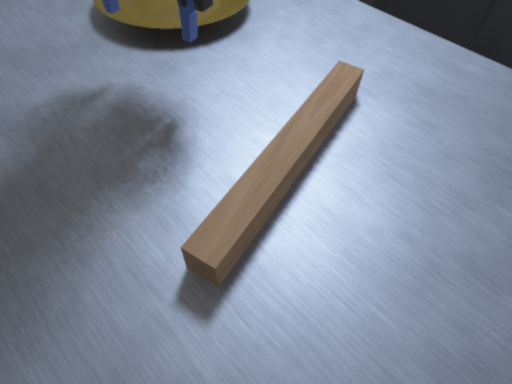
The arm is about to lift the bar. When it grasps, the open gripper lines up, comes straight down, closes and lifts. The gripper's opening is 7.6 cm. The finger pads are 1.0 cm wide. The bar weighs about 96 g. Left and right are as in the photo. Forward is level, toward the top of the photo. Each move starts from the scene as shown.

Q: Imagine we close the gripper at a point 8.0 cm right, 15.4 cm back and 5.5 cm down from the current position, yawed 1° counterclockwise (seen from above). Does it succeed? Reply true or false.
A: true

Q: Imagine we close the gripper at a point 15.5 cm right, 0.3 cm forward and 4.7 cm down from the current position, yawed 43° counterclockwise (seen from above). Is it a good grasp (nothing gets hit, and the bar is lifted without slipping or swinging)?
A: No.

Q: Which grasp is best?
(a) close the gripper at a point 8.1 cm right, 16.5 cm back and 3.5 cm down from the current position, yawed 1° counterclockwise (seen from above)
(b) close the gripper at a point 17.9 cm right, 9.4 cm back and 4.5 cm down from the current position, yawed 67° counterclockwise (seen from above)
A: (a)
